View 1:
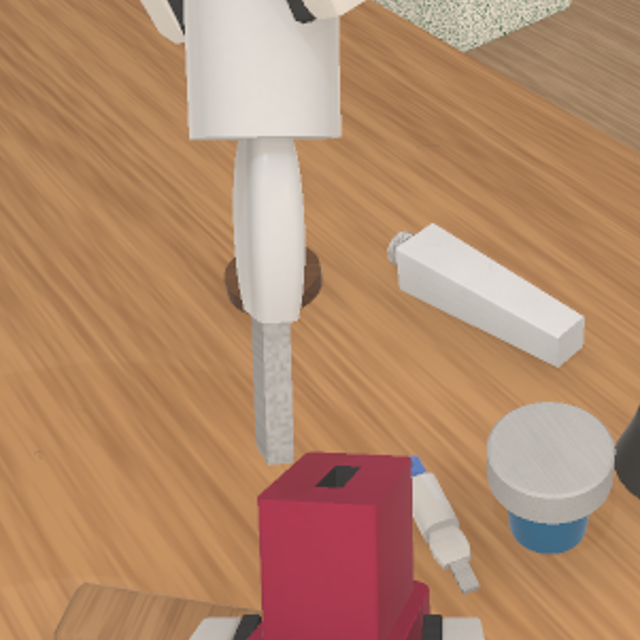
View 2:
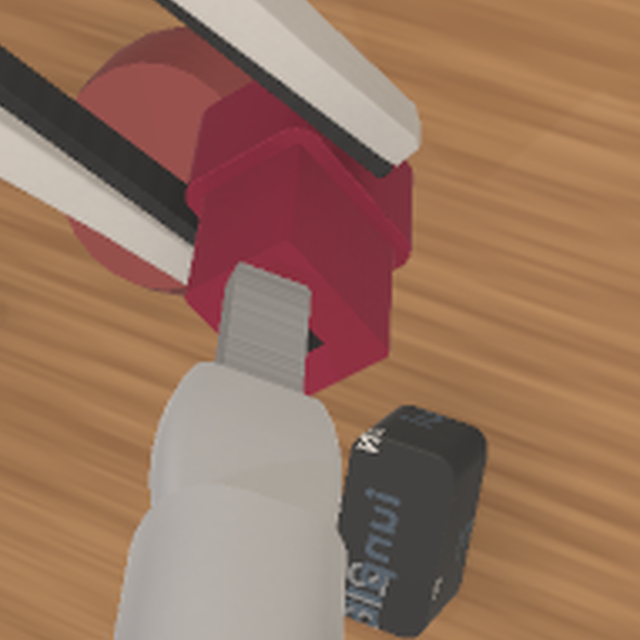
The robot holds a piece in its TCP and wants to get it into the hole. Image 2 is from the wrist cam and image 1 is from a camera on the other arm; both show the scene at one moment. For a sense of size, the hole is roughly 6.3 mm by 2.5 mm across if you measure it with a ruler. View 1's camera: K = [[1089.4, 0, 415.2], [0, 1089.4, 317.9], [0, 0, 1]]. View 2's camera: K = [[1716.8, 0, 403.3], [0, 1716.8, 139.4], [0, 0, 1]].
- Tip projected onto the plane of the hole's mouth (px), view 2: (273, 252)
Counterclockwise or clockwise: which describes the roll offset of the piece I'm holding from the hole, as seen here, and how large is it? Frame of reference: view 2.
Counterclockwise, 29.6°.
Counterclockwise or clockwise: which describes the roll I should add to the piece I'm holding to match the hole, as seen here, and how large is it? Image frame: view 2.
Clockwise, 29.6°.
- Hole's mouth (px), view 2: (288, 325)
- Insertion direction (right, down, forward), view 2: [0.02, -0.58, 0.82]
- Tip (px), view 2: (269, 283)
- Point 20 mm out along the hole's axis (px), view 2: (266, 518)
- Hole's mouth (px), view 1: (338, 476)
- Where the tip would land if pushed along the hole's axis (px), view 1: (276, 498)
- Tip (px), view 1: (274, 455)
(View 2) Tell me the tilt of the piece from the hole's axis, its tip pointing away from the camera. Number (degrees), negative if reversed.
-0.7
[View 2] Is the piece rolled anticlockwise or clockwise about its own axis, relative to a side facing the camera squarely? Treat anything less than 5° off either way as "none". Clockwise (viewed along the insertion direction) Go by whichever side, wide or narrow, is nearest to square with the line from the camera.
Clockwise
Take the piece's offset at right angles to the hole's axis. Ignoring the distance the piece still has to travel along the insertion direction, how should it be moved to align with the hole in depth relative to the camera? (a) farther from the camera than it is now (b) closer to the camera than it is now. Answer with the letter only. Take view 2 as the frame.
a
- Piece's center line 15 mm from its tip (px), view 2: (252, 429)
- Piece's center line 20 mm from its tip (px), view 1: (266, 211)
